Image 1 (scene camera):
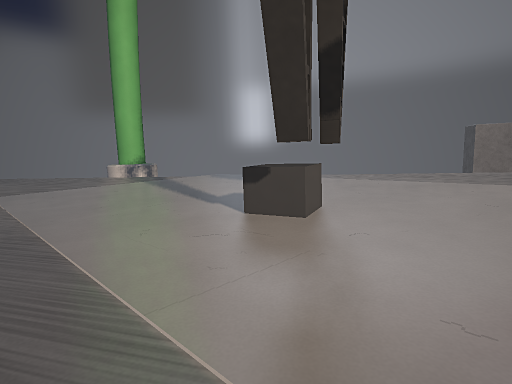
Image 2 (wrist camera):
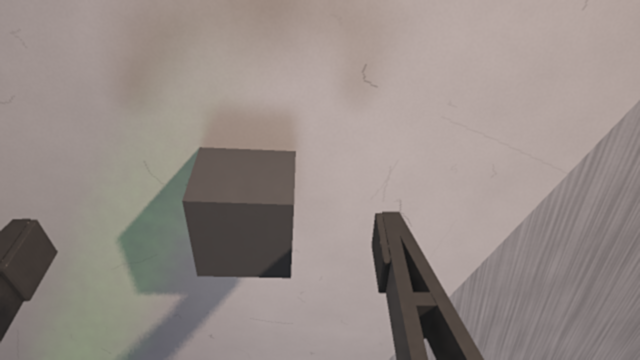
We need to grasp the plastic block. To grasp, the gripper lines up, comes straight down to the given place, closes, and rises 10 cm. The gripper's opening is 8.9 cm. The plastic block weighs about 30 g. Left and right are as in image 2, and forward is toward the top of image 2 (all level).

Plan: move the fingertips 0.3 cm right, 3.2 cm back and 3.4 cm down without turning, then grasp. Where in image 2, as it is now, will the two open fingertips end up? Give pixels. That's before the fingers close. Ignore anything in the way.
(132, 224) and (363, 220)

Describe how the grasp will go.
It's held firmly, and lifts cleanly.
